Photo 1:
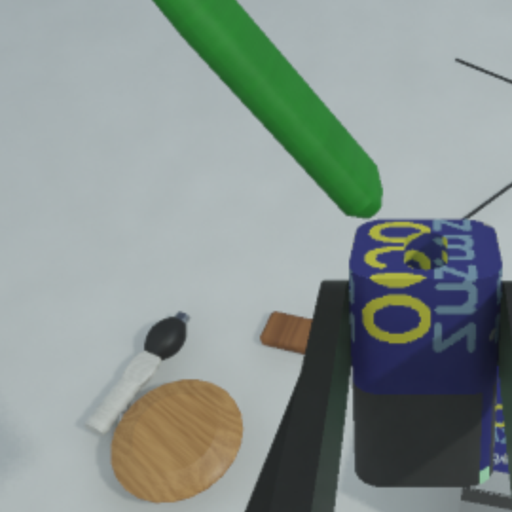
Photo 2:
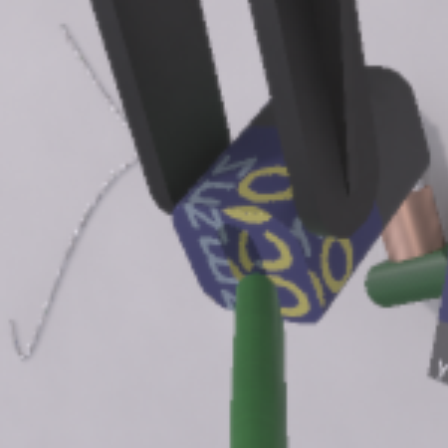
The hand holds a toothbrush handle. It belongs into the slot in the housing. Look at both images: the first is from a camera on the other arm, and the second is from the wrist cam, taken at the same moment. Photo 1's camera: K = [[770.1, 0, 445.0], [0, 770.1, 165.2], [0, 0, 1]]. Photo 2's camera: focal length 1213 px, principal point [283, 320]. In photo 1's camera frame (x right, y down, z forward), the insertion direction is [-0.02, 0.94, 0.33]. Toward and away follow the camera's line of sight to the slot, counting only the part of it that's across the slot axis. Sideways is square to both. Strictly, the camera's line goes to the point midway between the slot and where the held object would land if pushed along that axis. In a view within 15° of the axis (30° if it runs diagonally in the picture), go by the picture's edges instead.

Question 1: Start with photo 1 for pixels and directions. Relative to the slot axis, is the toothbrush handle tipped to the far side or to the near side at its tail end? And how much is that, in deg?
12° to the near side

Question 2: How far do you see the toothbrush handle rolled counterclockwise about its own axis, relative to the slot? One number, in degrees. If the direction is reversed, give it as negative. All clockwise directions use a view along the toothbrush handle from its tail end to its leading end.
-4

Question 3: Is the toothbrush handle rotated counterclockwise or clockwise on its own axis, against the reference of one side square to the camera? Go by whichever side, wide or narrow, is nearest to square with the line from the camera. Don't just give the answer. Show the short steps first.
Across its leading end, its midline runs from [364, 208] to [382, 197]
Square to the camera, that would run from [364, 210] to [381, 195]
So it's rolled about 25° clockwise
=> Clockwise

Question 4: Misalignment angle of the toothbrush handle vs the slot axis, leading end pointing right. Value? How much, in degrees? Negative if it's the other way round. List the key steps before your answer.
Leading end at [373, 202]
30 mm back along its center line: [272, 89]
If it were straight, that would be at [370, 50]
The difference has a component of 96.3 px left
At about 5.6 px/mm, that's 96.3 / 5.6 = 17.2 mm
Its tail end leans asin(17.2 / 30) = 35° that way, so its leading end points right
=> +35
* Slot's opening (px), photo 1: [425, 250]
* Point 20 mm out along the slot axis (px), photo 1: [426, 155]
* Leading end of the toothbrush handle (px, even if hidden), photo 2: [260, 301]
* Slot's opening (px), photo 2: [243, 259]
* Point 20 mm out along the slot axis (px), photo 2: [187, 329]
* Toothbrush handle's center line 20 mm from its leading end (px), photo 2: [260, 357]
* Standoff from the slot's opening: 10.2 mm
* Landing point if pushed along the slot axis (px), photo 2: [287, 265]
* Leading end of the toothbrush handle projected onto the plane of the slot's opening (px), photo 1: [374, 250]

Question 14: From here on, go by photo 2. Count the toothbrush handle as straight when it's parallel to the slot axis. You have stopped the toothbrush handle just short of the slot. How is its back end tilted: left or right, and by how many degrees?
Right, 16°

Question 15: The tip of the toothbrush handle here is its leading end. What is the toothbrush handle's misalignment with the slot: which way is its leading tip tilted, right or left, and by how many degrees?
Left, 16 degrees

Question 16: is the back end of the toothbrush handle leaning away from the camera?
no

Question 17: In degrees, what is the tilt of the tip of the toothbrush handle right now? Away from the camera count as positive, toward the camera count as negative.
+34°
